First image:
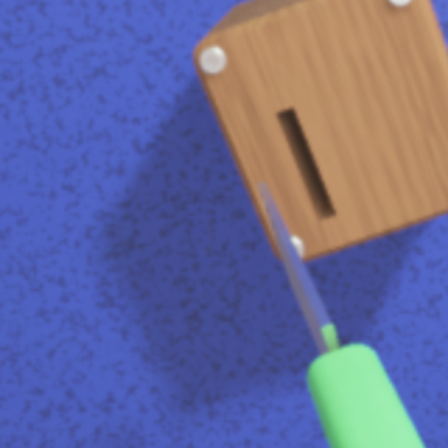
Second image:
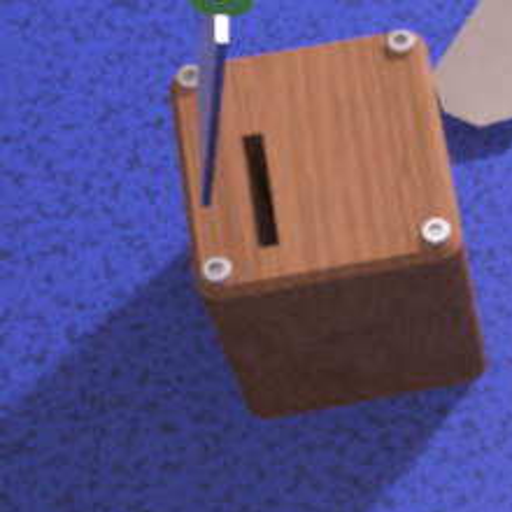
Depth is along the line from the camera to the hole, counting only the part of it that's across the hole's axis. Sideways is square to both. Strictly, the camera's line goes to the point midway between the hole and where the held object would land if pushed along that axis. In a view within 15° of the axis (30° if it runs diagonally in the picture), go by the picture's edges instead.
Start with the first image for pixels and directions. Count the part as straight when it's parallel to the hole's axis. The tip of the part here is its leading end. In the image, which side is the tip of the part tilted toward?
Left
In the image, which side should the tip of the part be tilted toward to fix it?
Right
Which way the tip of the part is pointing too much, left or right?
It points too much to the left.
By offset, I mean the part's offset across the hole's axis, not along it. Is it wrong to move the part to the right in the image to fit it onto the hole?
No
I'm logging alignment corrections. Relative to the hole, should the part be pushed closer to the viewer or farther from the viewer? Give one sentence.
It should be pushed closer to the viewer.
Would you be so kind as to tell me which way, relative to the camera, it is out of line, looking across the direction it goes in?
Away from the camera
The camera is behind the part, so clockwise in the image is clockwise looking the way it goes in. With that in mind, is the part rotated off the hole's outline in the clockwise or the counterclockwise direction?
It's rotated off in the clockwise direction.
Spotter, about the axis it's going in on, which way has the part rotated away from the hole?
Clockwise
